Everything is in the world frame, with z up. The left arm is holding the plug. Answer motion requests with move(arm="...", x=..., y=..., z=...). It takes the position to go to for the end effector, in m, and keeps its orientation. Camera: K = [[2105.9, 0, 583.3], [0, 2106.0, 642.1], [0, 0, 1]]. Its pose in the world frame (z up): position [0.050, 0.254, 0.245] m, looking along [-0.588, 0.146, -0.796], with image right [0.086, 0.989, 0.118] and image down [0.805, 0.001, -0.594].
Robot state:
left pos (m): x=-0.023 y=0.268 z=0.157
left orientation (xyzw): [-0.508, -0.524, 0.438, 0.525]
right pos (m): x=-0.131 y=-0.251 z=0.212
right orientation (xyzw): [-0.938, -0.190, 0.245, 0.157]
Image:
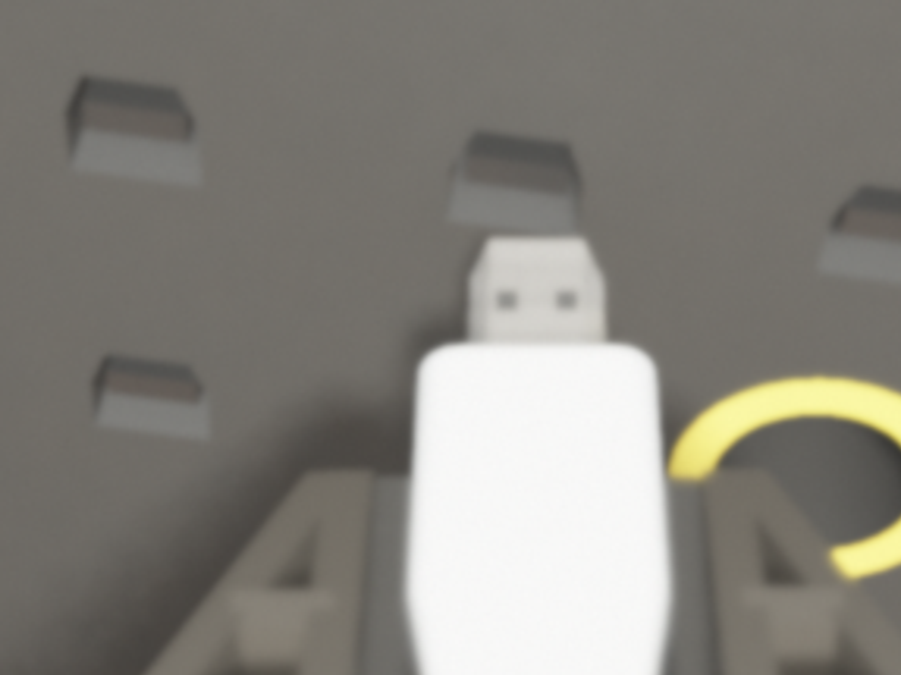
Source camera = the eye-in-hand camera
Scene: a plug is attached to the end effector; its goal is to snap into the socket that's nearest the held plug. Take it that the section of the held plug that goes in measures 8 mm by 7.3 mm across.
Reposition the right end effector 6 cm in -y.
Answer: move(arm="right", x=-0.131, y=-0.311, z=0.212)
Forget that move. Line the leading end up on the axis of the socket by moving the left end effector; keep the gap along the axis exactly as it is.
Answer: move(arm="left", x=-0.023, y=0.266, z=0.159)
